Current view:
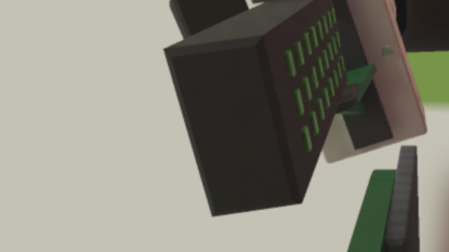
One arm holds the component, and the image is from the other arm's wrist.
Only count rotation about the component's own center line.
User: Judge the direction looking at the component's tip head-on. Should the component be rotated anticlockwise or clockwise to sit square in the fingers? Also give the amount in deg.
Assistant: Anticlockwise, 9°
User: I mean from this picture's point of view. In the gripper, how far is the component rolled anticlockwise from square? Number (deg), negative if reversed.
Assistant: -9
